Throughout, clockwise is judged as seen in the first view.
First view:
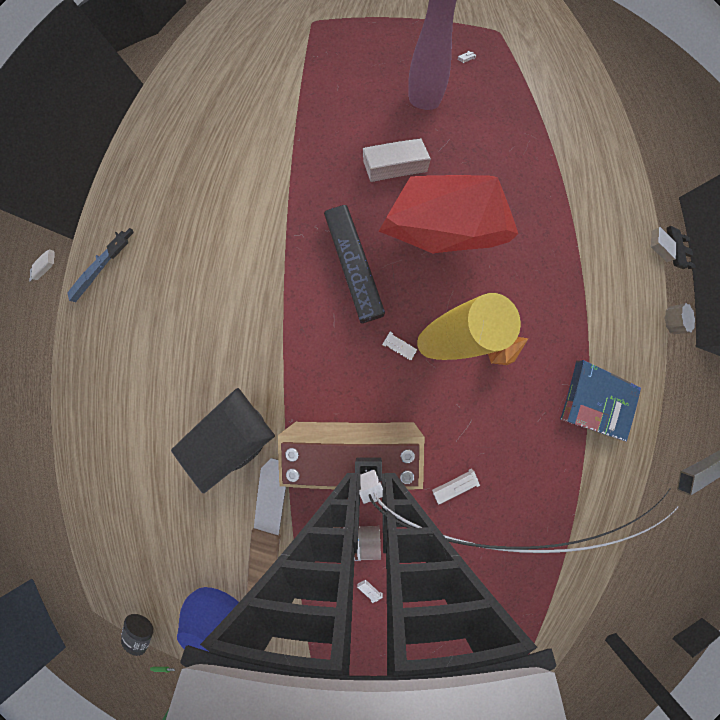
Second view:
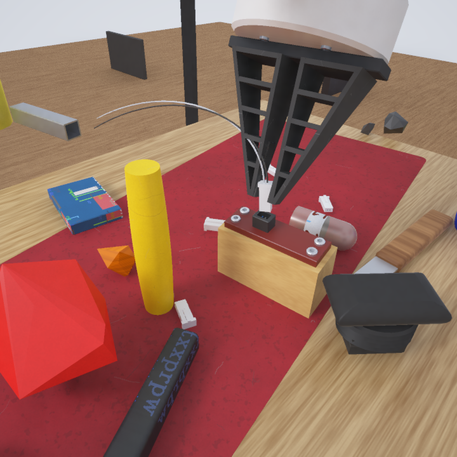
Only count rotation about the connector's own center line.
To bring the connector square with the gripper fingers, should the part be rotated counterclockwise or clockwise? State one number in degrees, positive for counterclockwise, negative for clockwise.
-21
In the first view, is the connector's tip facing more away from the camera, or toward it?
away
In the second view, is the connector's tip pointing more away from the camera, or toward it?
away
